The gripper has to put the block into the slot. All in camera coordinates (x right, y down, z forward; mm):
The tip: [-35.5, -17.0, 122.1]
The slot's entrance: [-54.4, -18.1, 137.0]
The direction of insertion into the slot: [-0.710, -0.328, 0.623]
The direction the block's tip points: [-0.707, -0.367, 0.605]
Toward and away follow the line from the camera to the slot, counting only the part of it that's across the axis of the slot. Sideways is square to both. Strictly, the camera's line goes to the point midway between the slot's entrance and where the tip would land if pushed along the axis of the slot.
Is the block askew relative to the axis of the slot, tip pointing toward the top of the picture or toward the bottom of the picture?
Up
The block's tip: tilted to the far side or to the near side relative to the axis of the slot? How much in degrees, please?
1° to the near side
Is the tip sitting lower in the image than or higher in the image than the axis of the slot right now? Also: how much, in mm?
6.8 mm higher
